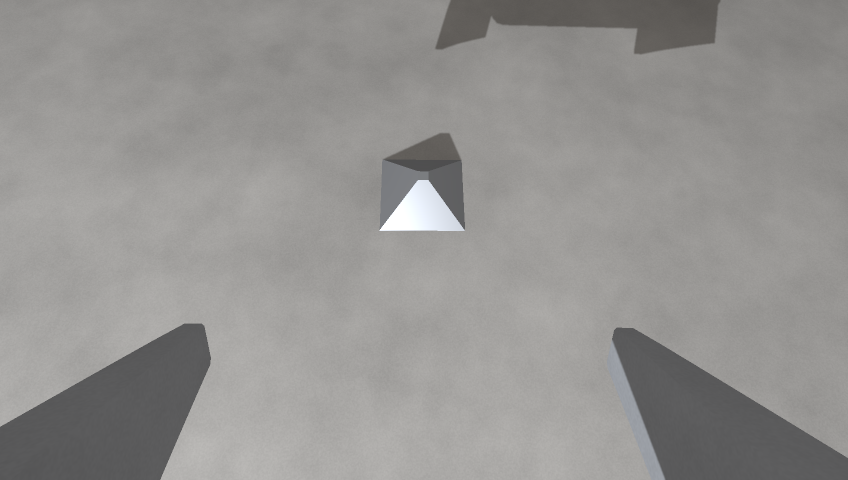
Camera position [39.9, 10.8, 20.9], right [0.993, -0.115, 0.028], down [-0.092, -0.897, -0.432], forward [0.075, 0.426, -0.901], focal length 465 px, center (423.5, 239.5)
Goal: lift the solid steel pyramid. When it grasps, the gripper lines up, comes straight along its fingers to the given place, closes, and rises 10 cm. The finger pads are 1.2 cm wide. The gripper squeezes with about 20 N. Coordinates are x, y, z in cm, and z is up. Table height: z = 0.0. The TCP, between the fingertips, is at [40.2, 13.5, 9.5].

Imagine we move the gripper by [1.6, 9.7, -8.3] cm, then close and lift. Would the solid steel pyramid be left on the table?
Yes.

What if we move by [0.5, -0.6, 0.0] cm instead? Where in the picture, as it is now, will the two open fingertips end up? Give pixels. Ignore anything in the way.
[225, 364] and [635, 368]

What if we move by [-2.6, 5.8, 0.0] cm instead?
[131, 154] and [469, 160]
